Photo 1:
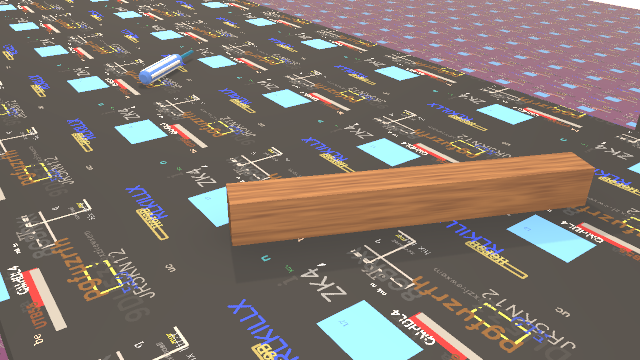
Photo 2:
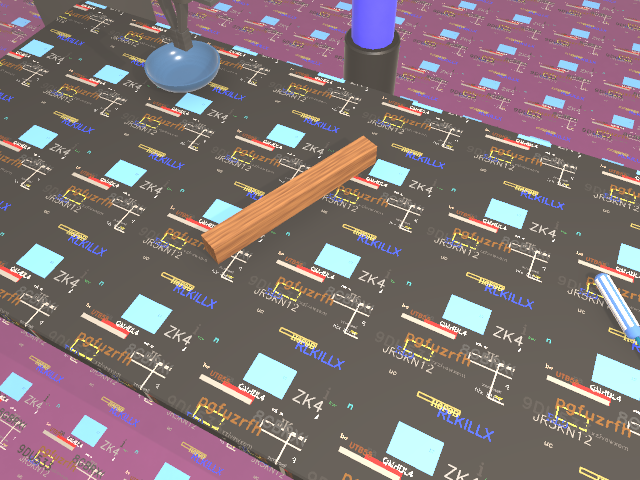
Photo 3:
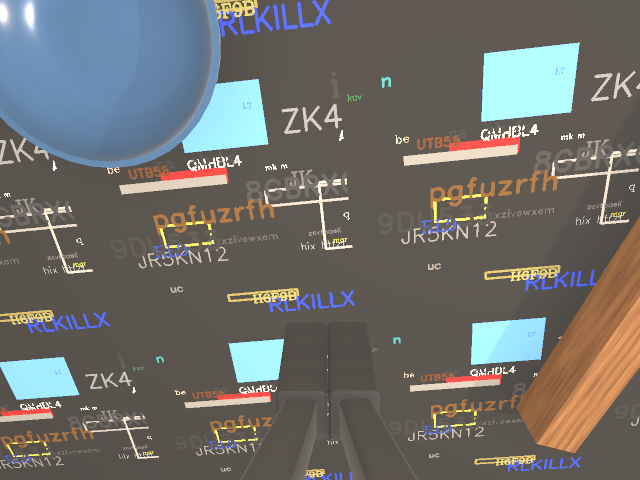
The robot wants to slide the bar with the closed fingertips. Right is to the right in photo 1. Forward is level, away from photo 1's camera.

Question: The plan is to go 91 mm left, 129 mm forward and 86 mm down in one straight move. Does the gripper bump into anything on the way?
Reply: No
